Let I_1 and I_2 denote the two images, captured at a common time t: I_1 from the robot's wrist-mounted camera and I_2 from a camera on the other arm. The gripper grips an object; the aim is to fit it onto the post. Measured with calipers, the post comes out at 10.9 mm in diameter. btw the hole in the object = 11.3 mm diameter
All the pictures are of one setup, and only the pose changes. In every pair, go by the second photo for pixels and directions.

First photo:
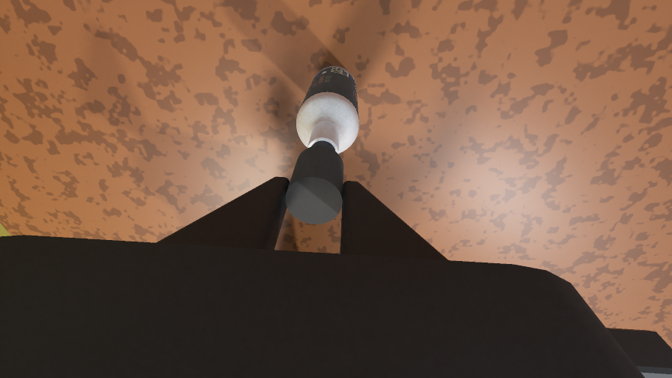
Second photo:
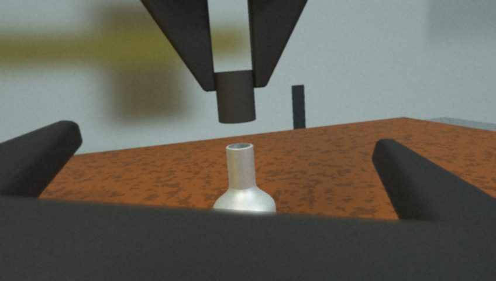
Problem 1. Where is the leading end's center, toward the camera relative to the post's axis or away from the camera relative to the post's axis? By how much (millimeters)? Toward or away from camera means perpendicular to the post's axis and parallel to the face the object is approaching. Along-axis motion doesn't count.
0 mm

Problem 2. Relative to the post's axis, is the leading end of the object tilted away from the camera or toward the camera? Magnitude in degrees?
0 deg

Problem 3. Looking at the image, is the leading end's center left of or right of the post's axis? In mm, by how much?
0 mm

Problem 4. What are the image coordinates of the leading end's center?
(237, 120)

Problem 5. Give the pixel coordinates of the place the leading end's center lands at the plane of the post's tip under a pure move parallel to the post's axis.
(239, 146)

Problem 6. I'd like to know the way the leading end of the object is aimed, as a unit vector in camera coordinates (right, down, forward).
[0.07, 0.98, 0.20]

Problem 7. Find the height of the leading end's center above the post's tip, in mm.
10 mm

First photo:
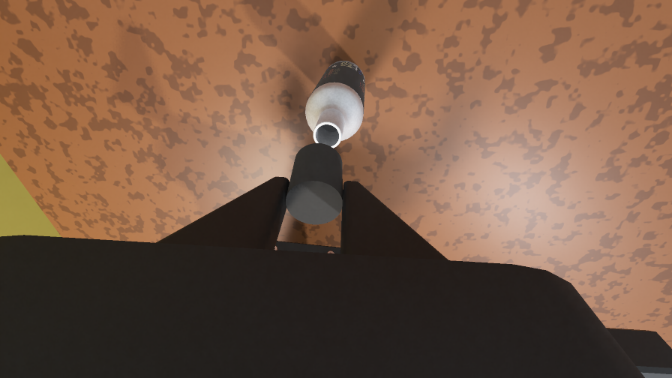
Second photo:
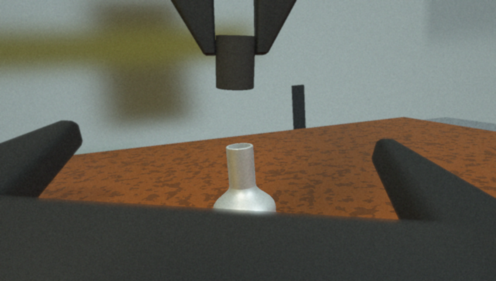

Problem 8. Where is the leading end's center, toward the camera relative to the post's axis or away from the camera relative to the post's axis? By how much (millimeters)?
0 mm

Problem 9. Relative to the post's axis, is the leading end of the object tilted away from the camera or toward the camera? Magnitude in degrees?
away, 5 deg

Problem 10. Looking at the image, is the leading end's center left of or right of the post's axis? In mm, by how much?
0 mm

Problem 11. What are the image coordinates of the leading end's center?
(234, 87)

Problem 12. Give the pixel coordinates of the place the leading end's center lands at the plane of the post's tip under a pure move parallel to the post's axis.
(239, 145)

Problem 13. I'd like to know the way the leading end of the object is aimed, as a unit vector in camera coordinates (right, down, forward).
[-0.02, 0.96, 0.28]

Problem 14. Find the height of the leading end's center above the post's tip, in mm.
23 mm

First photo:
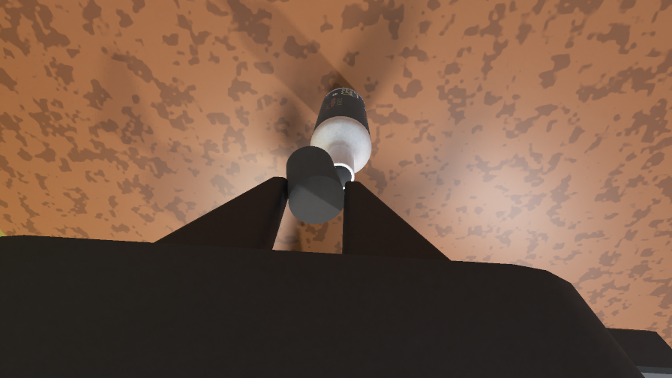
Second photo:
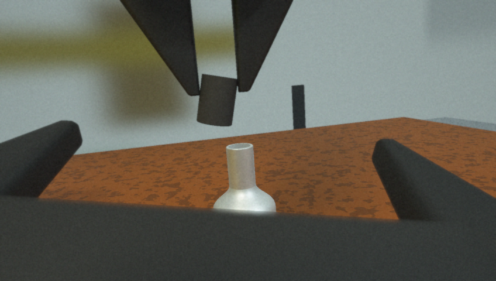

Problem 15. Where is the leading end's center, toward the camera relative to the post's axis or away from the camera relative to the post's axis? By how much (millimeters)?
away, 7 mm

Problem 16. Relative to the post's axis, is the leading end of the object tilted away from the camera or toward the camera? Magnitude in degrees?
0 deg

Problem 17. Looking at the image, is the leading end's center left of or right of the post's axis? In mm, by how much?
left, 9 mm

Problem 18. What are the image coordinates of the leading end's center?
(214, 123)

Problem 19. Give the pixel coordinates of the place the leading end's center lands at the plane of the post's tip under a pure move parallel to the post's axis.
(216, 144)

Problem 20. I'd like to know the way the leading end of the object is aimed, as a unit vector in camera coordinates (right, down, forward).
[-0.14, 0.97, 0.18]

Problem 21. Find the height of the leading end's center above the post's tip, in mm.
9 mm

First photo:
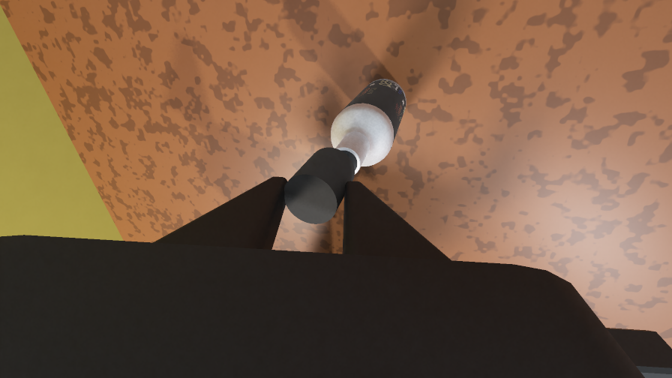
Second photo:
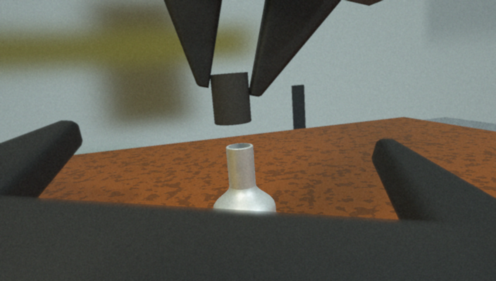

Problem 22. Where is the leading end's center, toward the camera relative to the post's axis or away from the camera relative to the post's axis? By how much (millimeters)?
away, 1 mm

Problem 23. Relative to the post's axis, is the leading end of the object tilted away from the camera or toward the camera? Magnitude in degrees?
toward, 1 deg

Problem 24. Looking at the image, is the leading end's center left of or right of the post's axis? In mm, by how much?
left, 2 mm

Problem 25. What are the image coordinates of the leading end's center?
(233, 122)

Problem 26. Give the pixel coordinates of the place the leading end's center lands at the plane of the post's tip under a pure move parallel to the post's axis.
(234, 145)

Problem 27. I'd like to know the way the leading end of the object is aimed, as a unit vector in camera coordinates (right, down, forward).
[0.08, 0.98, 0.19]

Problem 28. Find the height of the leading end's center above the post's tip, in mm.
9 mm

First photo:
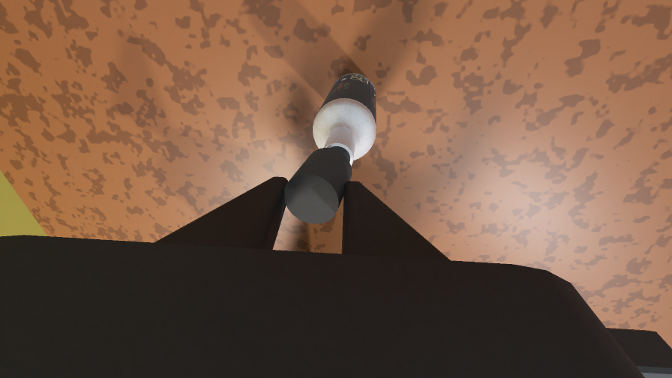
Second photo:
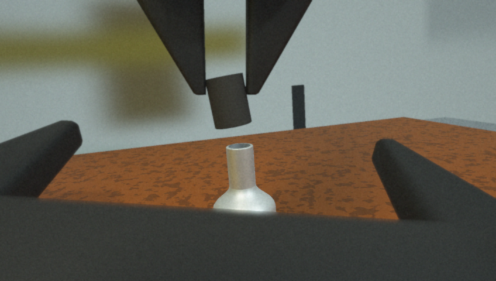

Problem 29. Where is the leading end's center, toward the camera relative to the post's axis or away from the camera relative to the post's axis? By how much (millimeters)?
0 mm

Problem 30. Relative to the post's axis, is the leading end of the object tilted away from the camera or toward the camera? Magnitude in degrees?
toward, 2 deg

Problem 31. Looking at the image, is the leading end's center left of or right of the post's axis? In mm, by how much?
left, 2 mm

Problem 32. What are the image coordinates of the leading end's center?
(233, 125)

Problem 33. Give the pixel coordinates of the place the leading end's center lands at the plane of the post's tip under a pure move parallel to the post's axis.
(235, 146)

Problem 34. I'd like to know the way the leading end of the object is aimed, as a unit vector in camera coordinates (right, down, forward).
[0.19, 0.97, 0.17]

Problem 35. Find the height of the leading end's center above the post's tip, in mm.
9 mm
